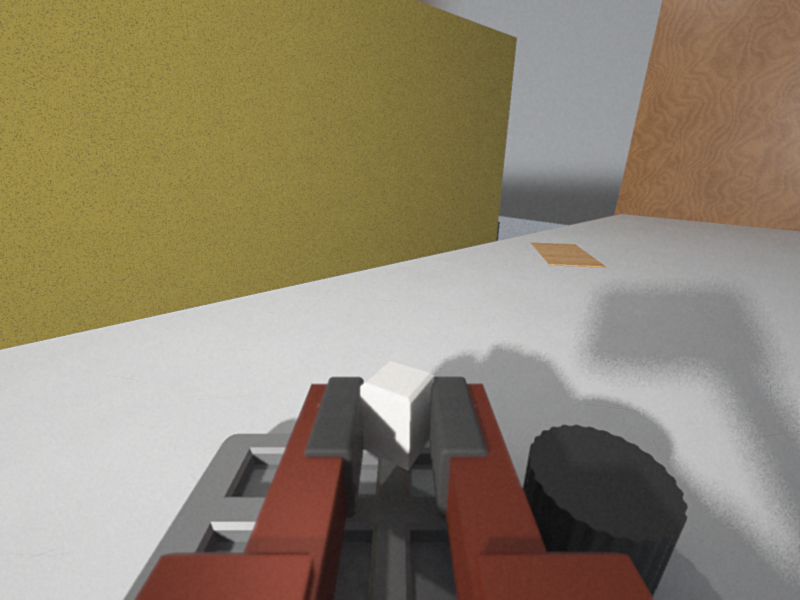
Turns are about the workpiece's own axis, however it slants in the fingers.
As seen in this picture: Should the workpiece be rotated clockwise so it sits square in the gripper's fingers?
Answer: no
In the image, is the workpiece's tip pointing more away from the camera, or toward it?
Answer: away
